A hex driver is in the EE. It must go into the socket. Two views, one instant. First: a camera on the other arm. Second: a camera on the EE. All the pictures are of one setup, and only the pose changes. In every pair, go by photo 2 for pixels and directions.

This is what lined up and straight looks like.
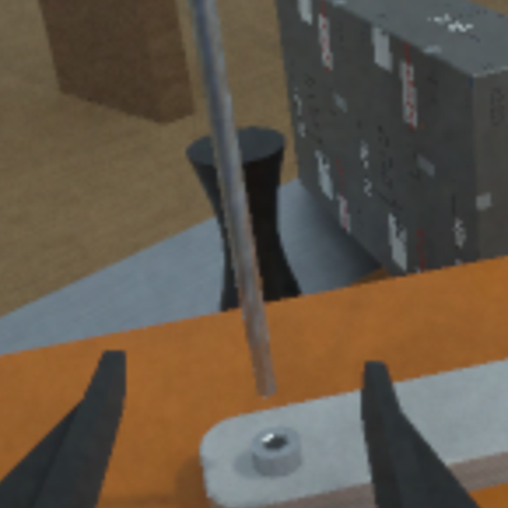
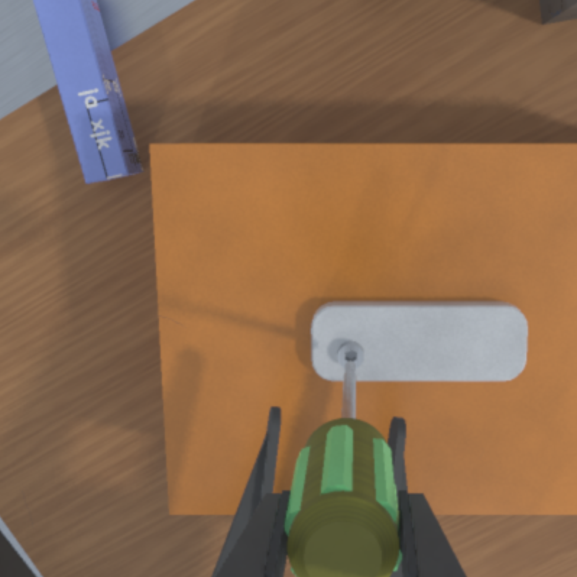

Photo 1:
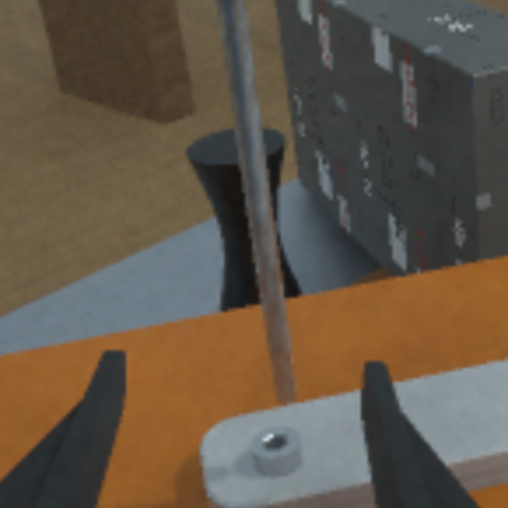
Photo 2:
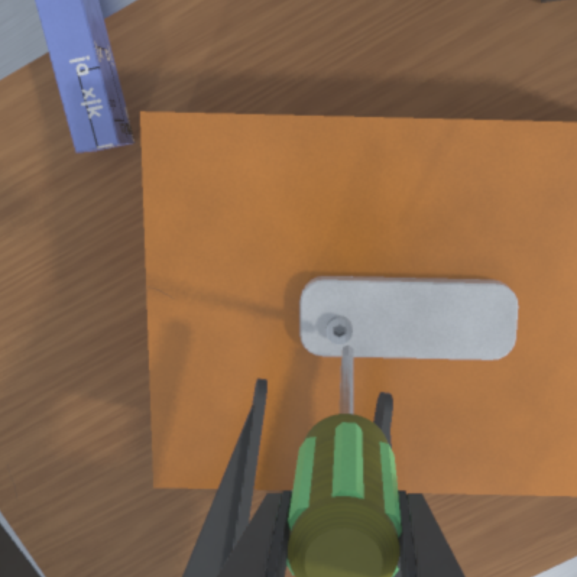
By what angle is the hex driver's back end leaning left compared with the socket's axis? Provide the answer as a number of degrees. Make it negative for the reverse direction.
-1

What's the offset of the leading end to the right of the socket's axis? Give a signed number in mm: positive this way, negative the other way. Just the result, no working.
3

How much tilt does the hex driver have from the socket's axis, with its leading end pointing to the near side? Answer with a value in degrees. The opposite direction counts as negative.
2

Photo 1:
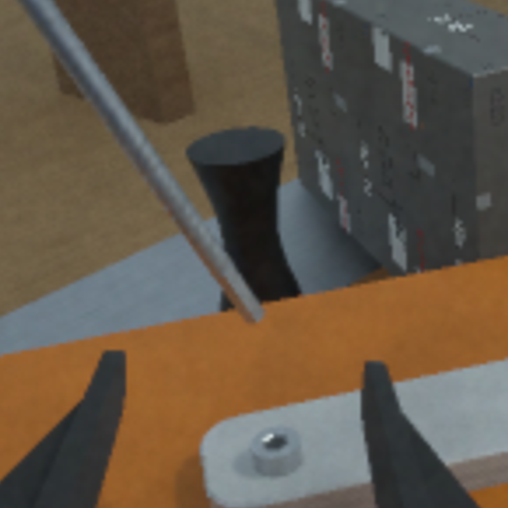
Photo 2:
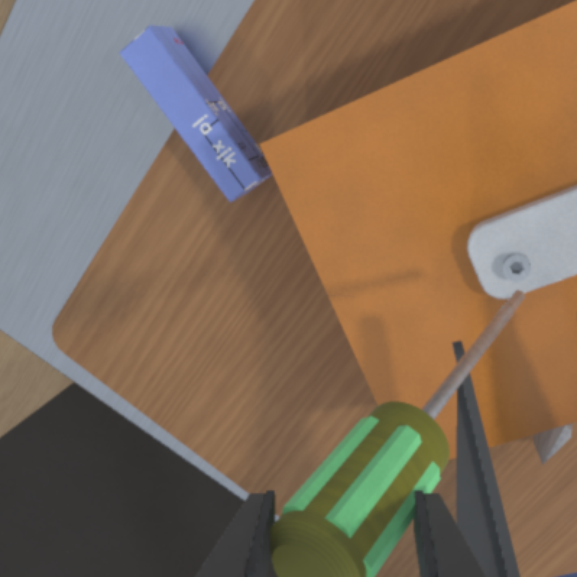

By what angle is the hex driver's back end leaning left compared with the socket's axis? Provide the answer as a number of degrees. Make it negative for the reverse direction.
20

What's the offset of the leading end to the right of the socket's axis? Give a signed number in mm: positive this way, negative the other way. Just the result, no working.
1

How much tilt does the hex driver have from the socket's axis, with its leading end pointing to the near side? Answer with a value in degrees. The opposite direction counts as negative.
9
